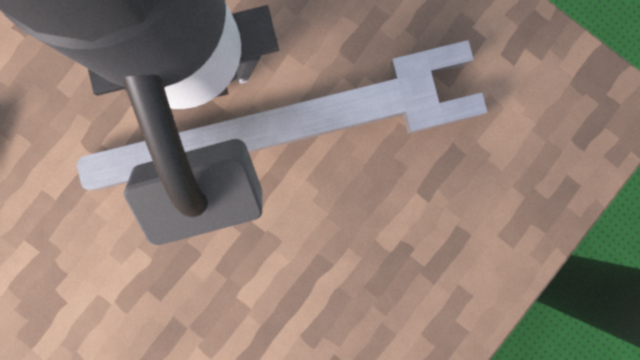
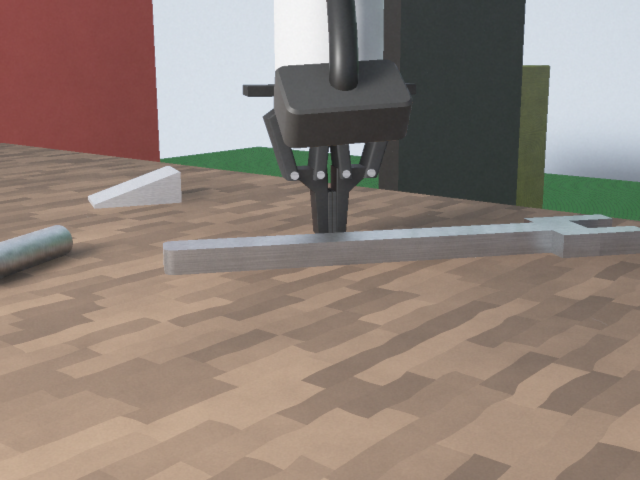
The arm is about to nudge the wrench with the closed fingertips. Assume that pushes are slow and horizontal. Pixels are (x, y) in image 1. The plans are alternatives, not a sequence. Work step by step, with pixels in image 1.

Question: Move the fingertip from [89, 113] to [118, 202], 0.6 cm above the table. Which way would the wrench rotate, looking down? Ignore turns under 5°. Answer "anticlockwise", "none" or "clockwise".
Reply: Center of mass: [298, 122]
Looking along the push, its line passes 13.0 cm right of the center of mass.
Pushing on the right turns it counterclockwise.
Answer: anticlockwise

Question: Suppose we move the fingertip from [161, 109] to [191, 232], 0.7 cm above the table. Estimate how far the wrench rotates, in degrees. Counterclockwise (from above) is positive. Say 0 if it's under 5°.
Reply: Center of mass: [298, 122]
Looking along the push, its line passes 8.6 cm right of the center of mass.
Pushing on the right turns it counterclockwise.
Answer: 26

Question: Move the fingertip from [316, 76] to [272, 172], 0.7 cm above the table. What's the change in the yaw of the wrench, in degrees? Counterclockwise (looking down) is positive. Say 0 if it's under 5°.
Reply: Center of mass: [298, 122]
Looking along the push, its line passes 0.2 cm right of the center of mass.
That leaves almost no lever to turn it.
Answer: 0

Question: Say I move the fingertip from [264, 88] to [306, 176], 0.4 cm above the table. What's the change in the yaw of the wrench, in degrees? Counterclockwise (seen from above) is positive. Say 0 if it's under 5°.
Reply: Center of mass: [298, 122]
Looking along the push, its line passes 1.0 cm right of the center of mass.
Pushing on the right turns it counterclockwise.
Answer: 20

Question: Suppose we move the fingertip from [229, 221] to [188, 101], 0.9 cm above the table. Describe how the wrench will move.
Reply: Center of mass: [298, 122]
Looking along the push, its line passes 6.4 cm left of the center of mass.
Pushing on the left turns it clockwise.
Answer: It slides, and turns clockwise by about 20° (seen from above).
